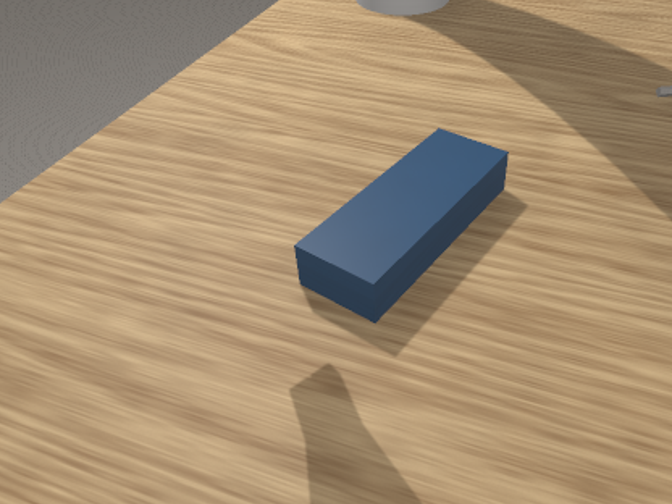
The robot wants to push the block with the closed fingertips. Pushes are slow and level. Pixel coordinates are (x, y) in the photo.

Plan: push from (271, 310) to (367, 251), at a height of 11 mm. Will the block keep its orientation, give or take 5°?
Yes
